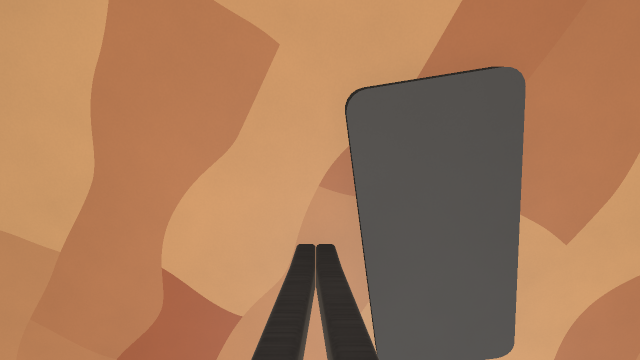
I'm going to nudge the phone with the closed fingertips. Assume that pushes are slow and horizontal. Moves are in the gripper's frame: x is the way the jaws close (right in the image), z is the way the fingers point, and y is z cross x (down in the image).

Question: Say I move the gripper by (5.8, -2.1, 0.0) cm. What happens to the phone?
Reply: It slides, and turns clockwise by about 20° (seen from above).

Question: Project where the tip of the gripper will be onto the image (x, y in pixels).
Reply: (445, 216)

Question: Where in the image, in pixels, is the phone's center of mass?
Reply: (437, 238)

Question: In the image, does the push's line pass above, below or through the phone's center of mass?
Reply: Above it
